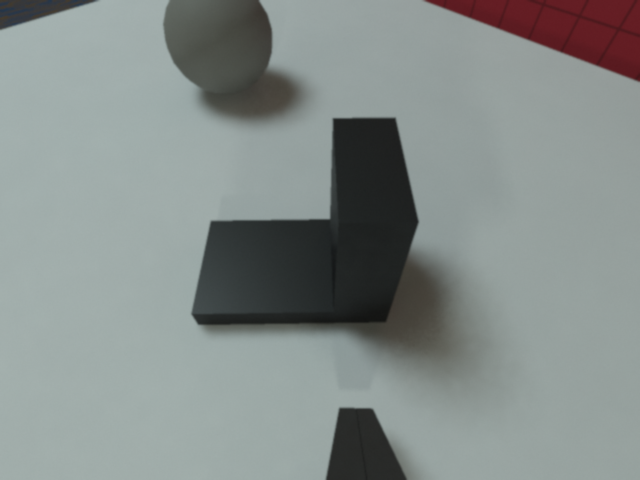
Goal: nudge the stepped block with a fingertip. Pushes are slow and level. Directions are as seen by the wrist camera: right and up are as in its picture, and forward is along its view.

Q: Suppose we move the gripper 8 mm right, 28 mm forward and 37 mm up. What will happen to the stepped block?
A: It slides, and turns counterclockwise by about 10° (seen from above).

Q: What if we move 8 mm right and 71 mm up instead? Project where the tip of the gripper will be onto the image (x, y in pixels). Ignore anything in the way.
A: (380, 199)
